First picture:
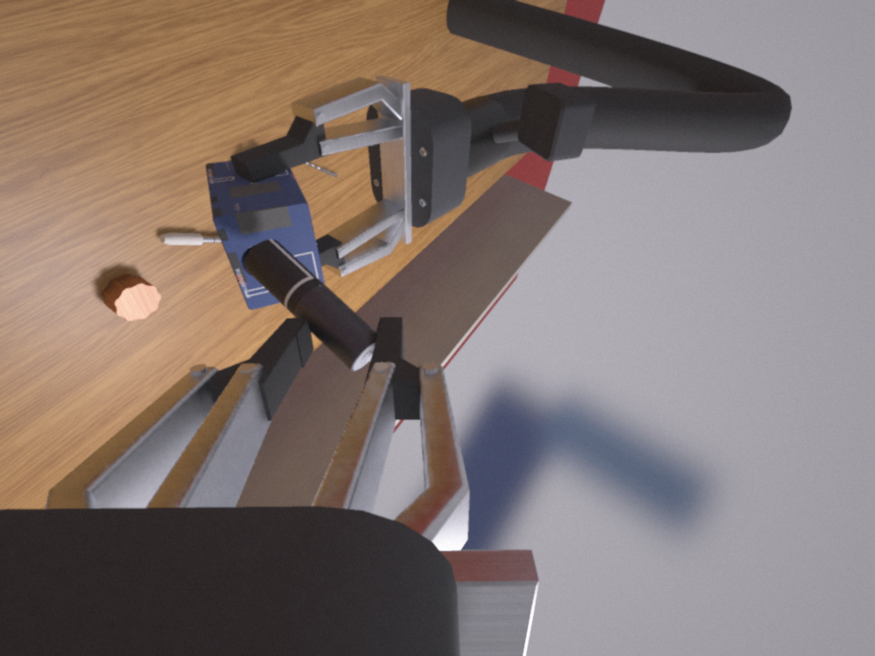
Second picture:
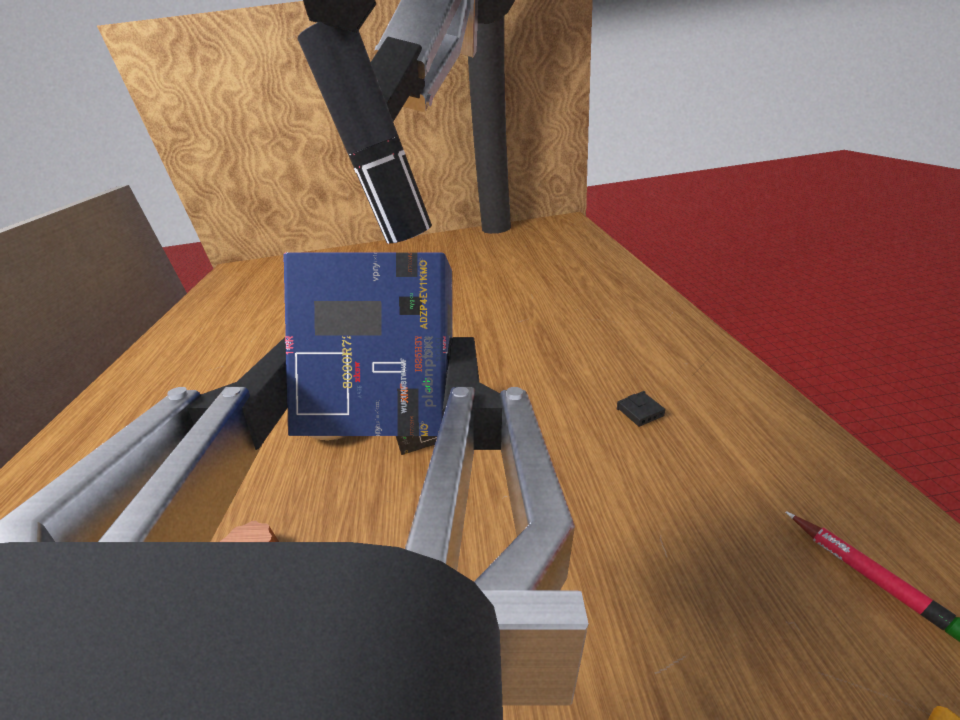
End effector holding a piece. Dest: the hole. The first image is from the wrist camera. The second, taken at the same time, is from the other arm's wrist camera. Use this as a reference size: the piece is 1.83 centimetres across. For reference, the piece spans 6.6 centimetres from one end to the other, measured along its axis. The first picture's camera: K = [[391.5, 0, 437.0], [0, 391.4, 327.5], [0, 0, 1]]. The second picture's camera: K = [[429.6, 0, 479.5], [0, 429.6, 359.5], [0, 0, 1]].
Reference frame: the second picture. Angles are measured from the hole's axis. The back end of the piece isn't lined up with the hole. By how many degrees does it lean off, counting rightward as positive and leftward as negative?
-23°
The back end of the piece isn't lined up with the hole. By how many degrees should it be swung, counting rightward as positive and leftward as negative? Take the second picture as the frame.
+23°
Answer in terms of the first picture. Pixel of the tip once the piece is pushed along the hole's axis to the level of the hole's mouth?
[259, 242]
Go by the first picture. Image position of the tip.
[262, 255]
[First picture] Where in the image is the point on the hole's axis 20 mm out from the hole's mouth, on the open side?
[269, 286]
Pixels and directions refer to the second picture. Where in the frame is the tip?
[409, 234]
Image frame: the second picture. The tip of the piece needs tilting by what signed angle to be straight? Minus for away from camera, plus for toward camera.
+23°
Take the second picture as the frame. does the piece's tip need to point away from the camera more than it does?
no
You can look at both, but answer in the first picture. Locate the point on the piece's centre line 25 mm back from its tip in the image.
[301, 292]
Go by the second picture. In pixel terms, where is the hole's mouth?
[383, 265]
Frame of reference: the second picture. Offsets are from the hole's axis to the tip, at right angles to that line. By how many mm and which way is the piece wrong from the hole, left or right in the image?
9.8 mm right
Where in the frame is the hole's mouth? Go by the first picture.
[263, 261]
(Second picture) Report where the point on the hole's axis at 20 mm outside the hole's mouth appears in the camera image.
[382, 211]
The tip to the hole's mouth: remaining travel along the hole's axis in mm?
11.4 mm
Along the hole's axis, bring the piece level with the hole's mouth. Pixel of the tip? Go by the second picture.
[409, 265]
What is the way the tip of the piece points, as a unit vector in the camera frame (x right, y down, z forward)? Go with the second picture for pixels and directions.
[0.31, 0.82, 0.47]
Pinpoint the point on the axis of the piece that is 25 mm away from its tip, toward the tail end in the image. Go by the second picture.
[381, 165]
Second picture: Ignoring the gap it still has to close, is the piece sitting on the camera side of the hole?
Yes
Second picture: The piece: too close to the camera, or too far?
Too close
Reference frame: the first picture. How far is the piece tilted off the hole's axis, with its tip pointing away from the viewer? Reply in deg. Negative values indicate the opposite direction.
-19
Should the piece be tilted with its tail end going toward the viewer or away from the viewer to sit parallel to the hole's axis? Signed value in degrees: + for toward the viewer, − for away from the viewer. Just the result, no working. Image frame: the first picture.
19
